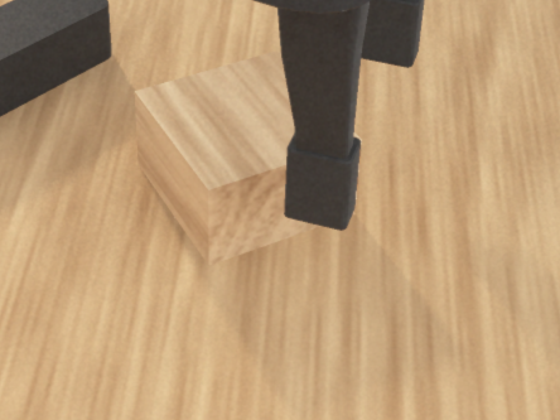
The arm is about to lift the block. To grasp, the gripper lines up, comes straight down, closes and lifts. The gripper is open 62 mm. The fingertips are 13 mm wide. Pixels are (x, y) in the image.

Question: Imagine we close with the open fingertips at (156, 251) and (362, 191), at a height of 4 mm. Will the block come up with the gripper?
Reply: Yes.
